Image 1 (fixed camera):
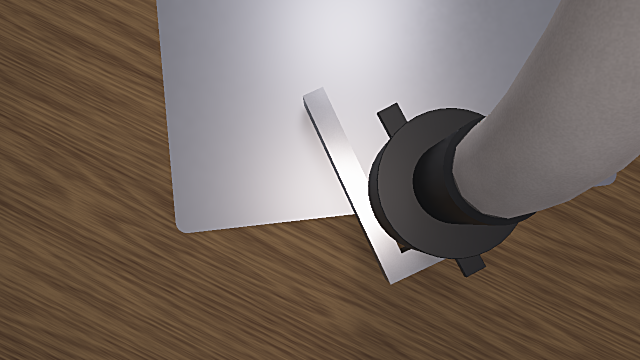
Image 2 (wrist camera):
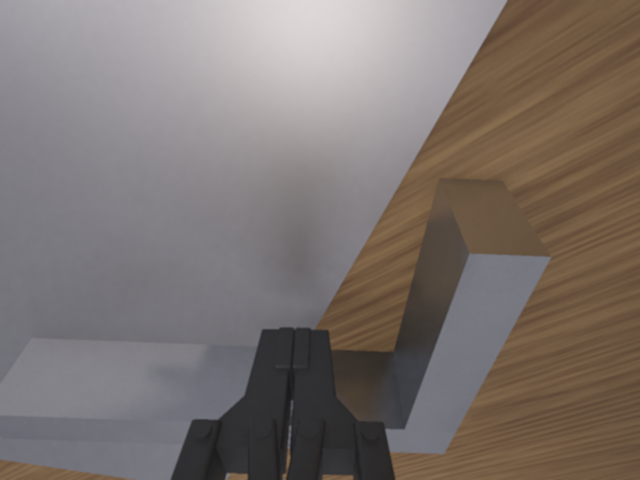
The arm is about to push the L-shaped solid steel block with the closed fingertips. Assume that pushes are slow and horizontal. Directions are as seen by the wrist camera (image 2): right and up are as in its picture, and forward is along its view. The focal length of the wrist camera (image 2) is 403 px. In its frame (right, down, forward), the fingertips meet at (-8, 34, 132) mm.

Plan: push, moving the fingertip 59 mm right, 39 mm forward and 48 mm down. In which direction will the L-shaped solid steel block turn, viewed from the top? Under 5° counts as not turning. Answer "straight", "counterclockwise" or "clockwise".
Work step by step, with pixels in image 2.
The push goes from (296, 344) to (441, 435).
In image 2, it goes mostly right.
The center of mass is at (292, 372). Projected to the push's height, it's at (292, 379).
The push's line passes above the center of mass.
Pushing right, above the center of mass, turns it clockwise.
Answer: clockwise

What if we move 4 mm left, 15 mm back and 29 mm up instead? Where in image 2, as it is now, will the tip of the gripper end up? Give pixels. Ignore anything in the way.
(281, 257)
